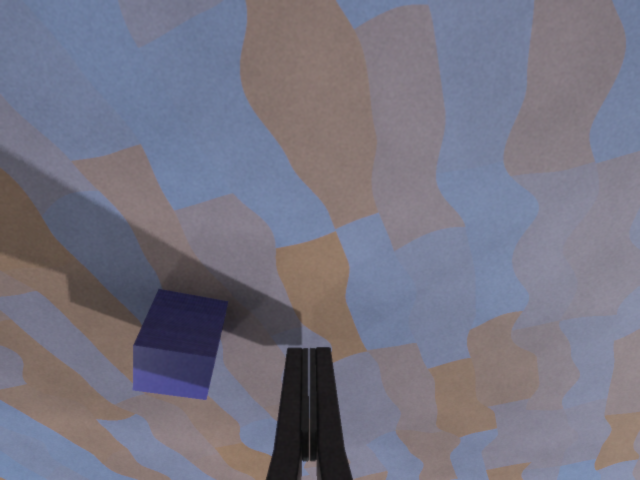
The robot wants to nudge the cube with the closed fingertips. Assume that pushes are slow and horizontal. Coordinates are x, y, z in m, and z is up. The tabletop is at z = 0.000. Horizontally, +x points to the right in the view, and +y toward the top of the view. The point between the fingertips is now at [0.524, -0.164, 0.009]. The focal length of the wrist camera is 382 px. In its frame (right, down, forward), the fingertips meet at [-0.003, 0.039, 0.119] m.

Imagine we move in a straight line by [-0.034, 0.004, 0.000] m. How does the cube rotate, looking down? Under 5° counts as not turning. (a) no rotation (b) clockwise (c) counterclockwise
b

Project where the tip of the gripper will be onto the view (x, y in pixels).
[195, 358]

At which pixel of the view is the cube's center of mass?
[182, 344]

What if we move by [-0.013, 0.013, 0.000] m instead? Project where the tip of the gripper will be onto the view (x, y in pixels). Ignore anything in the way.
[264, 336]

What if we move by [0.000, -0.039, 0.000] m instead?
[310, 427]

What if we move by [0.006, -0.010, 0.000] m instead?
[326, 382]
